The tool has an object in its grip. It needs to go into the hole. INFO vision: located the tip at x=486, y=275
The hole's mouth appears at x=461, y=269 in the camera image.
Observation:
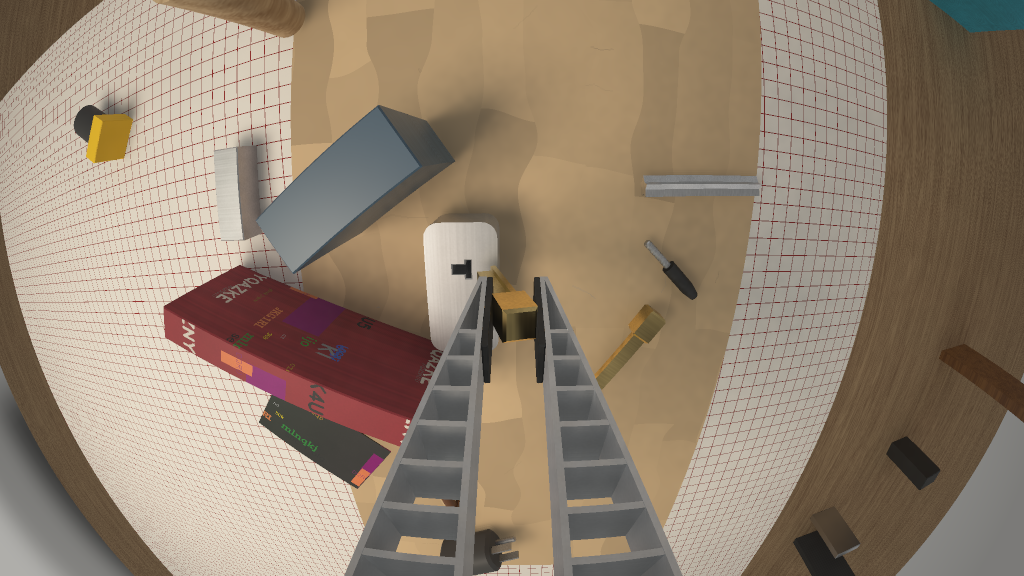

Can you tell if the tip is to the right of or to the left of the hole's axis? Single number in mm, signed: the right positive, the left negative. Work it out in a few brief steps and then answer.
Tip at x=486, y=275, hole at x=461, y=269
Gap along the axis ≈ 6.7 mm
Pushed straight in, it lands at x=487, y=270
Its miss has a component of 24.8 px to the right
Scale that way ≈ 2.35 px/mm
Offset = 24.8 / 2.35 = 10.6 mm
So: 10.6
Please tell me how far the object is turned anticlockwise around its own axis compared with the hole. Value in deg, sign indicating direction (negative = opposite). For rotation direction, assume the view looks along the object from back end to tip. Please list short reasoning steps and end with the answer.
Across its tip, its midline runs from x=477, y=276 to x=495, y=274
Matched to the hole, that would run from x=477, y=276 to x=495, y=274
So it's rolled about 0°
So: 0
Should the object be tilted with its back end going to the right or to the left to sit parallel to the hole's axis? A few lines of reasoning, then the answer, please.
Tip at x=486, y=275
50 mm back along its center line: x=520, y=325
If it were straight, that would be at x=475, y=327
The difference has a component of 42.4 px to the right
At about 3.4 px/mm, that's 42.4 / 3.4 = 12.5 mm
Its back end leans asin(12.5 / 50) = 14° that way, so its tip points to the left
So: Left
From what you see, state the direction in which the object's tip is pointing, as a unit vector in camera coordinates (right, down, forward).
[-0.26, -0.32, 0.91]
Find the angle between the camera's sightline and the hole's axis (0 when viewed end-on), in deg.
18 degrees
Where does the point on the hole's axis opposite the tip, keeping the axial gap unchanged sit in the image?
x=459, y=274
